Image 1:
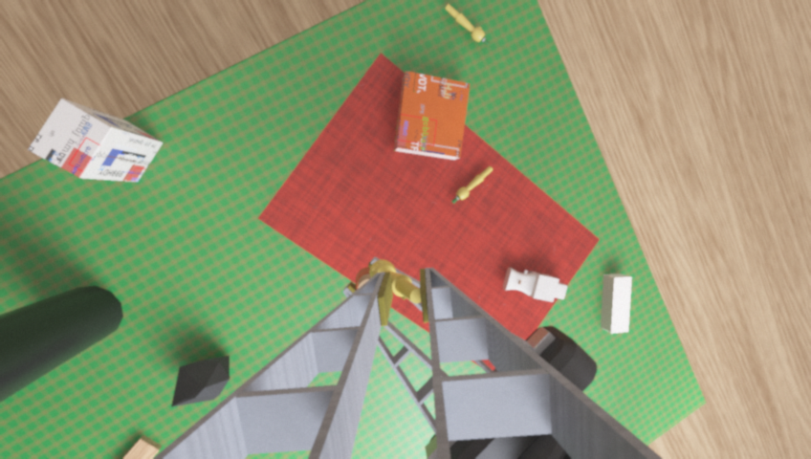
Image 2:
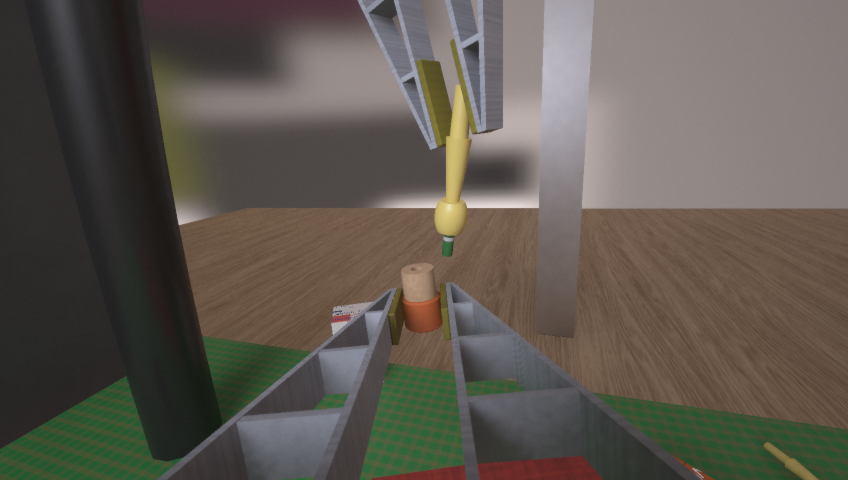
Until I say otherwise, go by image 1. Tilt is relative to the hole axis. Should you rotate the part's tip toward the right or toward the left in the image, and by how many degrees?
Toward the right, 13°

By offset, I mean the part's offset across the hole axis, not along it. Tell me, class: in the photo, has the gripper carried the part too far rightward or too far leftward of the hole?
It has carried it too far rightward.

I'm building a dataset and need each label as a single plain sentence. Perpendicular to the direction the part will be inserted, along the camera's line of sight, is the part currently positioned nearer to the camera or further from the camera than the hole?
It is positioned nearer to the camera.

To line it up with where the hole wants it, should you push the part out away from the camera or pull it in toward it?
Push out
